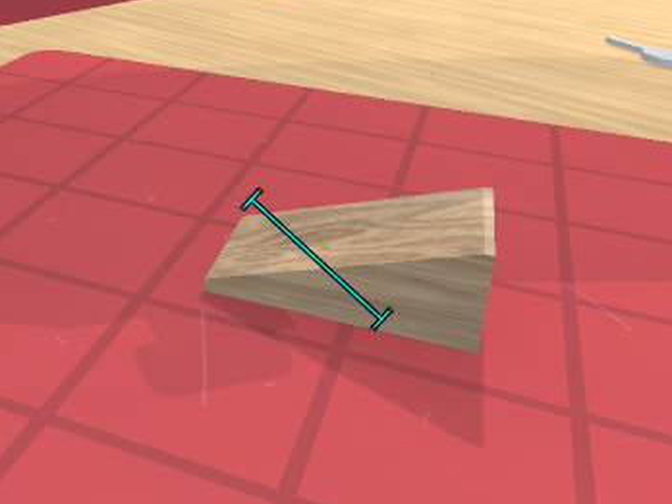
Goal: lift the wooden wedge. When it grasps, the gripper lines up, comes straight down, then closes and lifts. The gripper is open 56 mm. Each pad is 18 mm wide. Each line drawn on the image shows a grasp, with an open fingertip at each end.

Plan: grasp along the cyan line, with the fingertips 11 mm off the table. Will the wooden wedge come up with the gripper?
No.
